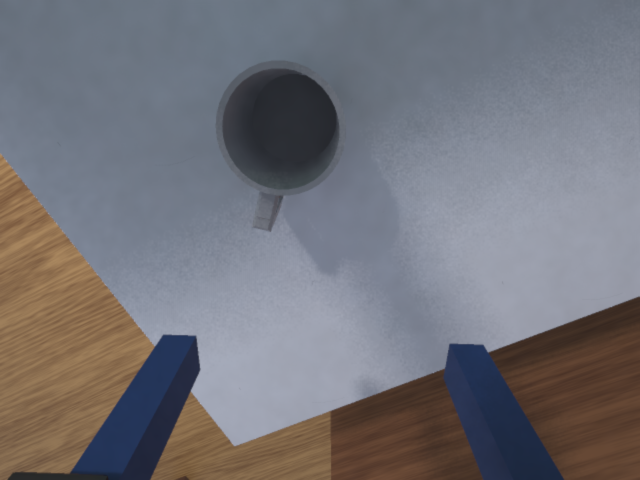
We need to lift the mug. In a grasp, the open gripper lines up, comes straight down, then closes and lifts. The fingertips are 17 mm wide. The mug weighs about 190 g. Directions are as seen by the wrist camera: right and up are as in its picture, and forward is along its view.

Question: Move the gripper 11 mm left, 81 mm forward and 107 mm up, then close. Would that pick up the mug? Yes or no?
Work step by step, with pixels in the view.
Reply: Open fingertips: (222, 141) and (384, 145)
Their height above the table: 54 mm
Way in: clear.
The fingers overlap it by 35 mm from their tips.
Width at the pads: 67 mm
Once gripped, the pads press on it head-on.
Weight: about 190 g
Center of mass: (287, 133), 4 mm horizontally from the middle of where it's gripped
The pads can hold that.
Answer: Yes

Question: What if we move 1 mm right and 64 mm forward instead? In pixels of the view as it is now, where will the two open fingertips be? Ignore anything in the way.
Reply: (235, 320) and (411, 325)

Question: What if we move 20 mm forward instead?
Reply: (212, 339) and (431, 346)

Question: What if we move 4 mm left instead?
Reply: (189, 352) and (436, 360)

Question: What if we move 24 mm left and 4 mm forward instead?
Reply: (145, 349) and (385, 357)

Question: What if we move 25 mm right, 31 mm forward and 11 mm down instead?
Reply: (269, 356) and (476, 362)

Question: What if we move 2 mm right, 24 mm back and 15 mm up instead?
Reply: (183, 330) and (474, 339)

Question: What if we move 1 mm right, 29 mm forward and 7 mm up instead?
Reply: (219, 320) and (428, 327)

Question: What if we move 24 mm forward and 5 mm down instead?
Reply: (214, 348) and (429, 355)
